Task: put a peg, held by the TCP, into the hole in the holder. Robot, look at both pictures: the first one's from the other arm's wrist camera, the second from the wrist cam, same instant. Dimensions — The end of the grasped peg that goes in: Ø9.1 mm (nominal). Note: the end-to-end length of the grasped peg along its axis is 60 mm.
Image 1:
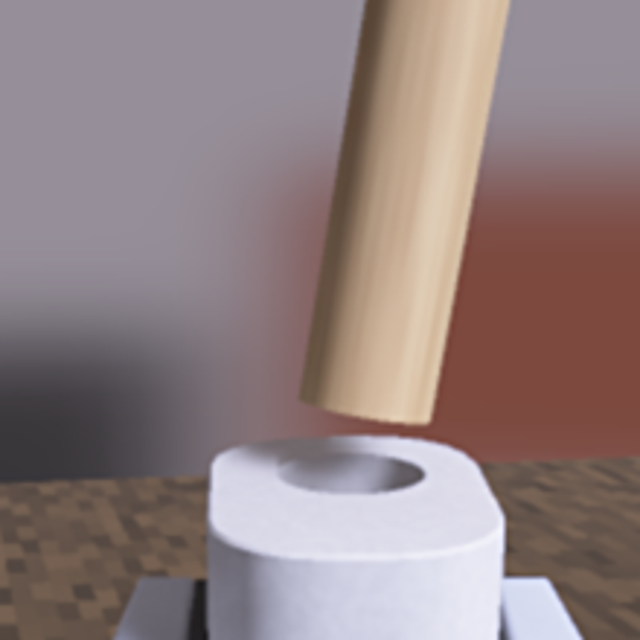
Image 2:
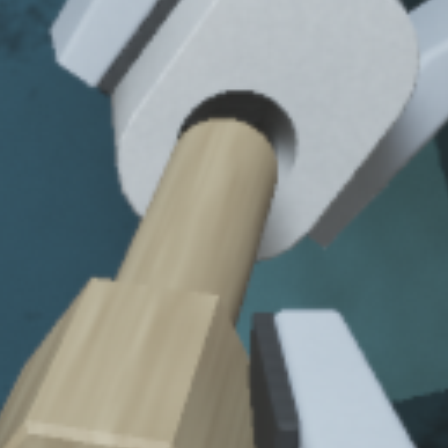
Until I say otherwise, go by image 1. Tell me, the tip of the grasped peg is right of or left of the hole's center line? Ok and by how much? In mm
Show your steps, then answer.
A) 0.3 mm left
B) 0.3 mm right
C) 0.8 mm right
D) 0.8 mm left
Leading end at (363, 409), hole at (351, 473)
Gap along the axis ≈ 4.1 mm
Pushed straight in, it lands at (362, 468)
Its miss has a component of 11.4 px right
Scale that way ≈ 14.47 px/mm
Offset = 11.4 / 14.47 = 0.8 mm
=> C
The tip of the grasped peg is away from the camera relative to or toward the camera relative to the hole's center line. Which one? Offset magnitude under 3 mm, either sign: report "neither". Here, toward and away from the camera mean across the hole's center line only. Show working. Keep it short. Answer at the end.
Image 1: leading end at (363, 409), hole at (351, 473)
Image 2: leading end at (223, 171), hole at (236, 148)
Let g be the gap along the axis, d the offset away from image 1's camera, and s the offset to the right in image 1
s ≈ 0.8 mm
In image 1 it looks 4.3 mm out along the axis: 0.96 g + 0.28 d = 4.3
In image 2 it looks -1.5 mm across the axis (right is positive): -0.81 d - 0.59 s = -1.5
Solving: g = 4.1 mm, d = 1.3 mm
=> neither
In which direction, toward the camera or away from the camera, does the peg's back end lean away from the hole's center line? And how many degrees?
Away, 8 deg
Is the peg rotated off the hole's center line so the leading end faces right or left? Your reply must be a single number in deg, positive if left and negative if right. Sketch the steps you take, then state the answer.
Leading end at (363, 409)
20 mm back along its center line: (418, 105)
If it were straight, that would be at (370, 101)
The difference has a component of 48.6 px right
At about 15.55 px/mm, that's 48.6 / 15.55 = 3.1 mm
Its back end leans asin(3.1 / 20) = 9° that way, so its leading end points left
=> 9
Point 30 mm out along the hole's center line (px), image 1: (359, 2)
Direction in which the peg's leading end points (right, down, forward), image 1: [-0.16, 0.95, 0.27]
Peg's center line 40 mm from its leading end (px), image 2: (145, 385)
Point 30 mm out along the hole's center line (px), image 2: (272, 291)
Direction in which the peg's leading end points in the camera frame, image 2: [0.23, -0.44, 0.87]
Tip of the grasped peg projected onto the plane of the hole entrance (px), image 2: (219, 154)
